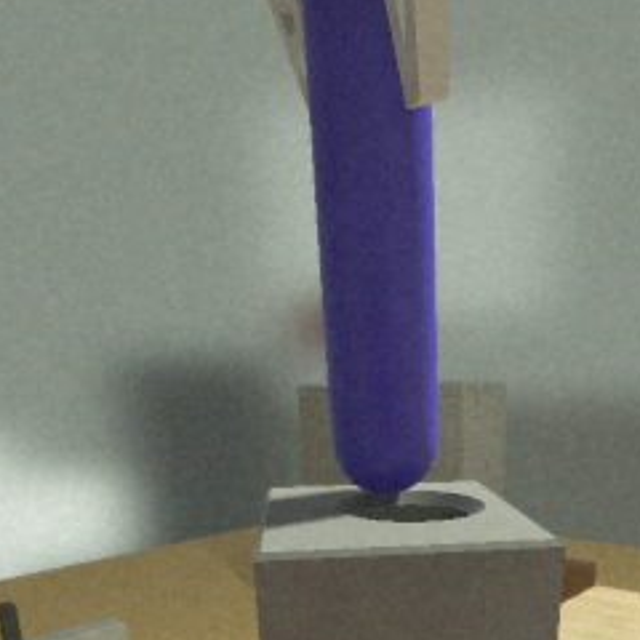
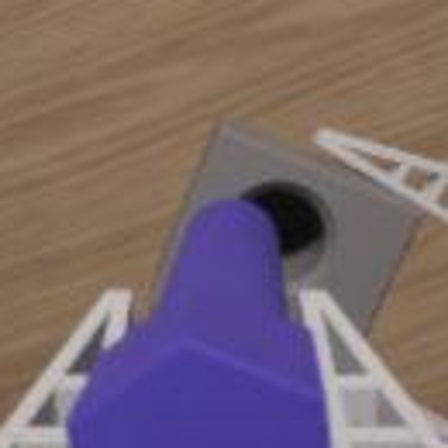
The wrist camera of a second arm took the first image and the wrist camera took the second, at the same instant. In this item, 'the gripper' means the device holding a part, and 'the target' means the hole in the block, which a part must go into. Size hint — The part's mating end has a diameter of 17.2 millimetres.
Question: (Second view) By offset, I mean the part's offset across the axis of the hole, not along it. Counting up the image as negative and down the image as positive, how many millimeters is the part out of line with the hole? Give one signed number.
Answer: -0.9 mm
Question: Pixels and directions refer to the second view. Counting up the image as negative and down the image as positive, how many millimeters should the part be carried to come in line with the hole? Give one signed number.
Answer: +0.9 mm
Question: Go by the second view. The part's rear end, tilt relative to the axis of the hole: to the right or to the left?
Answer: Left
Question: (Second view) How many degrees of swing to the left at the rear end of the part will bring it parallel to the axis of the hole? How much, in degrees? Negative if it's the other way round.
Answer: -2.6
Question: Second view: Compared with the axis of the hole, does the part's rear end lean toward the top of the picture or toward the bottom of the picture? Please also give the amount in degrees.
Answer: Down, 0.6°
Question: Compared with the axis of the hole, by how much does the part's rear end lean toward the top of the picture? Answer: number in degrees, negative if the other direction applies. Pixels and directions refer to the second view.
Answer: -0.6
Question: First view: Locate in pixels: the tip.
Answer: (387, 493)
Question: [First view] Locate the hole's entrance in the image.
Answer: (410, 504)
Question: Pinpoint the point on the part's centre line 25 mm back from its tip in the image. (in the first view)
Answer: (380, 329)
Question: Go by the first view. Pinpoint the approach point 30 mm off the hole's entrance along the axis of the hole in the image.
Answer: (410, 289)
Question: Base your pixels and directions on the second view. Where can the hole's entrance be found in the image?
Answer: (278, 240)
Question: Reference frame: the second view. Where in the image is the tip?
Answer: (232, 235)
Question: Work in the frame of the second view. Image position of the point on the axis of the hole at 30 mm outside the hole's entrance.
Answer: (292, 280)
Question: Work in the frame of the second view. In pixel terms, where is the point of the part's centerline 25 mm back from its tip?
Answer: (228, 269)
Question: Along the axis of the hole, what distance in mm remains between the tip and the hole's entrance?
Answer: 0.2 mm
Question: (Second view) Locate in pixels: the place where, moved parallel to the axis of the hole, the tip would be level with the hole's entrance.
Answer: (232, 235)
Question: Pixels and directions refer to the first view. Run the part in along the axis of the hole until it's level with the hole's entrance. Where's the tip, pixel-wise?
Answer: (387, 494)
